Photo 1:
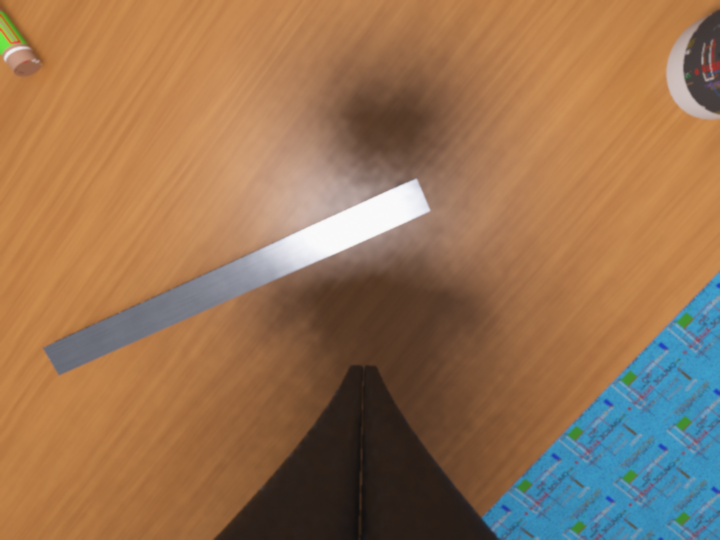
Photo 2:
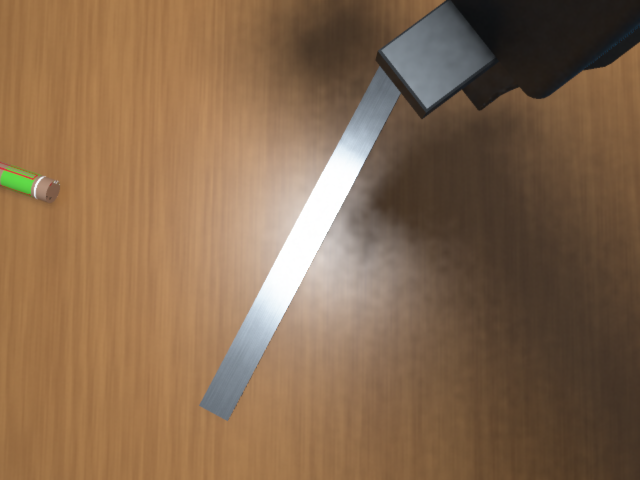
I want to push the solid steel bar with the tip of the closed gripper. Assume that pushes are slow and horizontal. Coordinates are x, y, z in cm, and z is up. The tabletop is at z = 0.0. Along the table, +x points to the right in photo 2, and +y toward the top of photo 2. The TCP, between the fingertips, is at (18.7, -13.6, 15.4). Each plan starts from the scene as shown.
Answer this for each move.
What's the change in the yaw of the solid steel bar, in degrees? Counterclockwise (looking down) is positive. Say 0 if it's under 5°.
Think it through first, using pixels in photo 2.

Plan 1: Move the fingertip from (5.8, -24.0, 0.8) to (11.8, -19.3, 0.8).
Center of mass: (309, 233)
Path: (219, 321) to (310, 250)
Looking along the push, its line passes 1.0 cm right of the center of mass.
Pushing on the right turns it counterclockwise.
Answer: 12

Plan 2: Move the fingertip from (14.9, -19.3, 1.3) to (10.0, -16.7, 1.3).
Center of mass: (309, 233)
Path: (358, 249) to (284, 210)
Looking along the push, its line passes 0.5 cm right of the center of mass.
Pushing on the right turns it counterclockwise.
Answer: 17

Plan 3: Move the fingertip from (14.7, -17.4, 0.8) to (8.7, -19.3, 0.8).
Center of mass: (309, 233)
Path: (355, 222) to (264, 249)
Looking along the push, its line passes 0.2 cm left of the center of mass.
That leaves almost no lever to turn it.
Answer: 0

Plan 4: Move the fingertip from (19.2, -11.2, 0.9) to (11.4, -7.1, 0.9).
Center of mass: (309, 233)
Path: (422, 129) to (304, 69)
Looking along the push, its line passes 9.7 cm right of the center of mass.
Pushing on the right turns it counterclockwise.
Answer: 25

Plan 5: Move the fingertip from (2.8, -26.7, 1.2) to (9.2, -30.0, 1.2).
Center of mass: (309, 233)
Path: (171, 364) to (269, 417)
Looking along the push, its line passes 11.7 cm right of the center of mass.
Pushing on the right turns it counterclockwise.
Answer: 17

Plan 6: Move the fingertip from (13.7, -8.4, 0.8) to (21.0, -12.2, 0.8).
Center of mass: (309, 233)
Path: (340, 89) to (448, 144)
Looking along the push, its line passes 9.6 cm left of the center of mass.
Pushing on the left turns it clockwise.
Answer: -25

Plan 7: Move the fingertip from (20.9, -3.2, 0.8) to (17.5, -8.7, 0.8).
Center of mass: (309, 233)
Path: (445, 13) to (395, 93)
The line of the push goes through the center of mass.
That leaves almost no lever to turn it.
Answer: 0
